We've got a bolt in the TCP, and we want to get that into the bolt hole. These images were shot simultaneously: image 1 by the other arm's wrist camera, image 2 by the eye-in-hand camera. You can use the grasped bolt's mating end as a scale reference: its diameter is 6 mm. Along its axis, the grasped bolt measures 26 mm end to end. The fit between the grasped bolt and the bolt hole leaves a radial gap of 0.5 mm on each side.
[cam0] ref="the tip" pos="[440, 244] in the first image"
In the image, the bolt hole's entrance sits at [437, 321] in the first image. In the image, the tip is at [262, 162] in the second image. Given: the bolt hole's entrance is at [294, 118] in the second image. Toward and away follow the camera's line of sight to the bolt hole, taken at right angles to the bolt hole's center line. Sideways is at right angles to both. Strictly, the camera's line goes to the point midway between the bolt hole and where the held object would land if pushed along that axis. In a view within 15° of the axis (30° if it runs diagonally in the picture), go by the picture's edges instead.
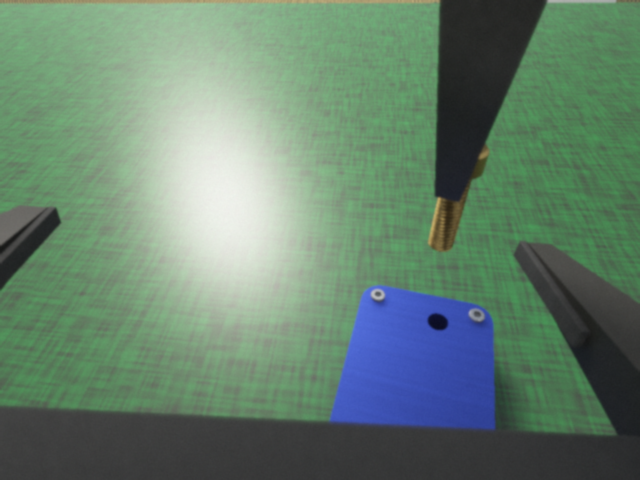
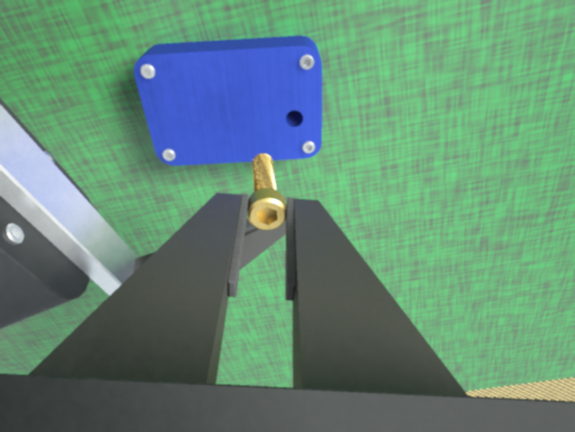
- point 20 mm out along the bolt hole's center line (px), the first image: [449, 284]
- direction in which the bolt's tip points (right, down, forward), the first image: [0.01, 0.75, 0.67]
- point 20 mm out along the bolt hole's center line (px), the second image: [296, 141]
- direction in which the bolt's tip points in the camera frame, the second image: [-0.09, -0.59, 0.80]
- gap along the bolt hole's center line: 46.2 mm
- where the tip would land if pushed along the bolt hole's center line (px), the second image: [266, 103]
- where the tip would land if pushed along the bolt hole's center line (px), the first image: [414, 344]
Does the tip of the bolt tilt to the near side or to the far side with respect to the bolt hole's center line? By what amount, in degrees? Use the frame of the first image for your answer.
4° to the near side
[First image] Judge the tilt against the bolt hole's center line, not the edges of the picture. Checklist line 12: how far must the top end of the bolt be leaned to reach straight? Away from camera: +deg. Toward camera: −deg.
-4°
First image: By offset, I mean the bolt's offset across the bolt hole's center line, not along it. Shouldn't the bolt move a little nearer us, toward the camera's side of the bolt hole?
No
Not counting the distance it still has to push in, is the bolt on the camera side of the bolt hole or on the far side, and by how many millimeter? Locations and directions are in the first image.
On the camera side, 11.4 mm.
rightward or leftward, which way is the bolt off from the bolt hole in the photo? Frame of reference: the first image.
leftward
